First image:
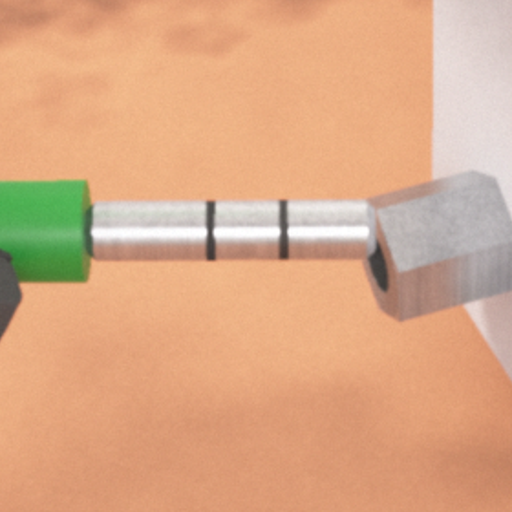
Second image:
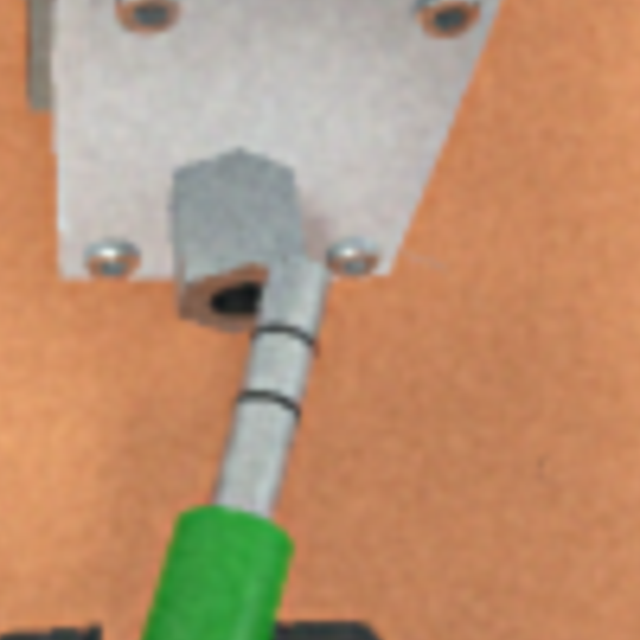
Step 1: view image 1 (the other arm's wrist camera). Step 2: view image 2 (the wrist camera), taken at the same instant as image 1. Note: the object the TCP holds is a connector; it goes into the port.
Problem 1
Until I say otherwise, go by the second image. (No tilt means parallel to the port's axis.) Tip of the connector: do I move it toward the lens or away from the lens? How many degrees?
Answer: Toward the lens, 8°
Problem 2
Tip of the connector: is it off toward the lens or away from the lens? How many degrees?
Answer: Away from the lens, 8°
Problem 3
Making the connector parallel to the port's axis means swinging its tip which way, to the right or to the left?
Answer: Left
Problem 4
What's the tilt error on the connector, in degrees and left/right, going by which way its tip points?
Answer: 17° right
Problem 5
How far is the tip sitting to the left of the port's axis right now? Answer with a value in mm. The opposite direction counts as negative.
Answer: -6
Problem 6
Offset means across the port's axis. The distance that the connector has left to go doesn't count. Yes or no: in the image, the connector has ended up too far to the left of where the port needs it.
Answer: No
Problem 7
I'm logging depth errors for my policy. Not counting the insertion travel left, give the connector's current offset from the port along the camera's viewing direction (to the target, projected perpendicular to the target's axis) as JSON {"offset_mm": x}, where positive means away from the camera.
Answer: {"offset_mm": -7}
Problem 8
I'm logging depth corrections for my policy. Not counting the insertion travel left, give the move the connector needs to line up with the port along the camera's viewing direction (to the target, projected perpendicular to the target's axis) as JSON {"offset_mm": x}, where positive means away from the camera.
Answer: {"offset_mm": 7}
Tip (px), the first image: [374, 229]
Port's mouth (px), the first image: [377, 261]
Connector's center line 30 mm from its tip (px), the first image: [86, 231]
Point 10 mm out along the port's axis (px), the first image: [291, 284]
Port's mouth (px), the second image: [243, 299]
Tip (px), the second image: [302, 270]
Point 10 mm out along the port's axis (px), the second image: [252, 386]
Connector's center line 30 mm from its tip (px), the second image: [234, 537]
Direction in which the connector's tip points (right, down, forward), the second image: [0.32, -0.74, 0.59]
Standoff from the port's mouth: 2 mm
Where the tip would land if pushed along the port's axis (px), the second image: [299, 254]
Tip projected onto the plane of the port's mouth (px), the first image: [391, 225]
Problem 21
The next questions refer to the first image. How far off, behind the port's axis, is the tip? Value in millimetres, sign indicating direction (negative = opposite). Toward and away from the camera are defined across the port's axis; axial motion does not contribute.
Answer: -9
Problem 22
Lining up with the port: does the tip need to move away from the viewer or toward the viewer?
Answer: Away
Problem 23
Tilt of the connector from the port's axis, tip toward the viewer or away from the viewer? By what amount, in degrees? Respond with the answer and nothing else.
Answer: Toward, 12°
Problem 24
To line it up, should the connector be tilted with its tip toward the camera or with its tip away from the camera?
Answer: Tilt it 12° with its tip away from the camera.
